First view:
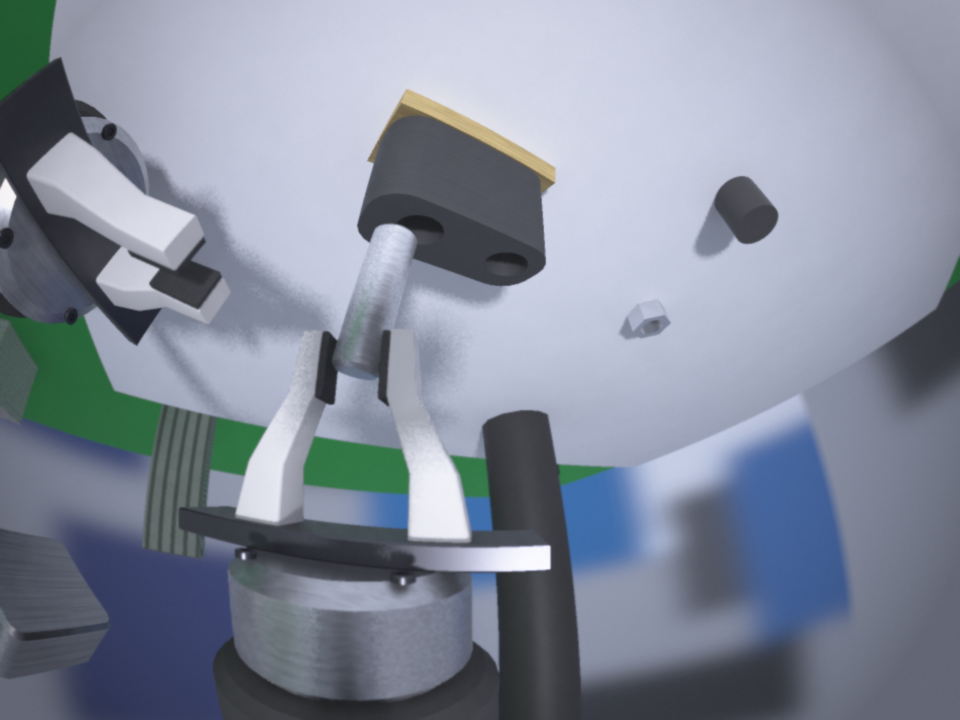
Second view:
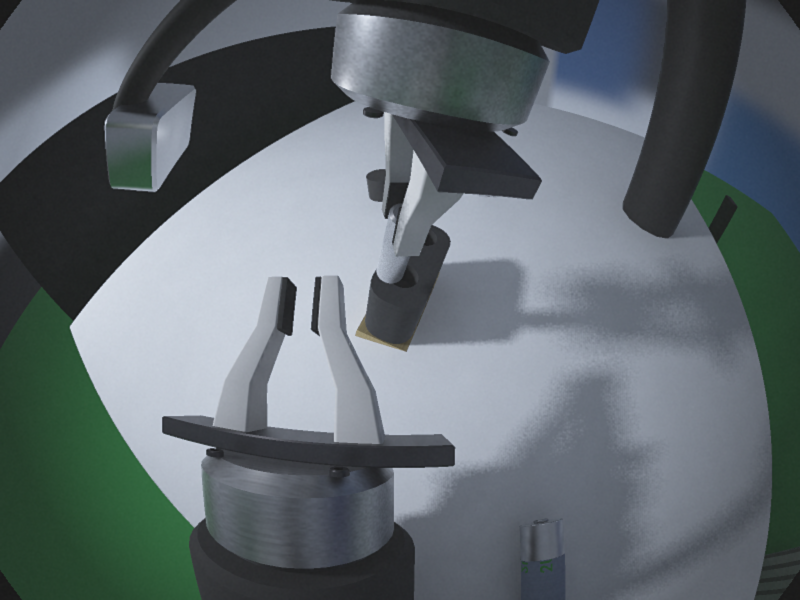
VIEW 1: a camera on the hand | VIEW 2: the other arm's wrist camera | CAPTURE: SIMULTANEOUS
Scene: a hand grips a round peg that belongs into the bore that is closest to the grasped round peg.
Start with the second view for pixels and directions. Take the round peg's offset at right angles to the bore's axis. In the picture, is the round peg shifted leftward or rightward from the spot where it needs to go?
It's shifted leftward.
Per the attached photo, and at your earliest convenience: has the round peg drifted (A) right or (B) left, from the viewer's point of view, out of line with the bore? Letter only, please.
B
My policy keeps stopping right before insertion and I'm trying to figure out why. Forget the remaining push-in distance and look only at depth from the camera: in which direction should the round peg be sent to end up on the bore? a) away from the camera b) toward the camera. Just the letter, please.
a
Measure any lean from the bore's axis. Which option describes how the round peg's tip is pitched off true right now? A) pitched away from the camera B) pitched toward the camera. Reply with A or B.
A
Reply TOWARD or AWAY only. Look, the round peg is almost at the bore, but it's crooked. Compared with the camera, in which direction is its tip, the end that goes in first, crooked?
AWAY
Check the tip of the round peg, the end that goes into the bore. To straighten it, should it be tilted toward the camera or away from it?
Toward the camera
